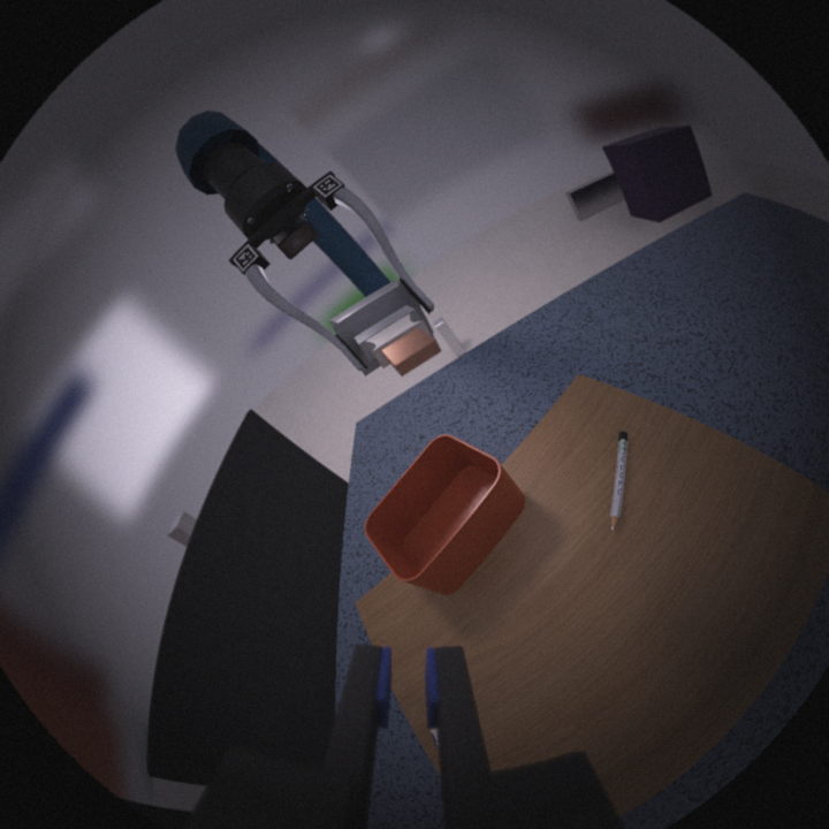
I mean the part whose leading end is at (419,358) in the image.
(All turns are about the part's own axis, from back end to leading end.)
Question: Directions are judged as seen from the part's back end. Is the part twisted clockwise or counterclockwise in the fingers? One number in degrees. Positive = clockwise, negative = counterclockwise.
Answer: -10

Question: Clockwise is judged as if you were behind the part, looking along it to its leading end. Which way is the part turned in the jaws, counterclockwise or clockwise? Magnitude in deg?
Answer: Counterclockwise, 10°
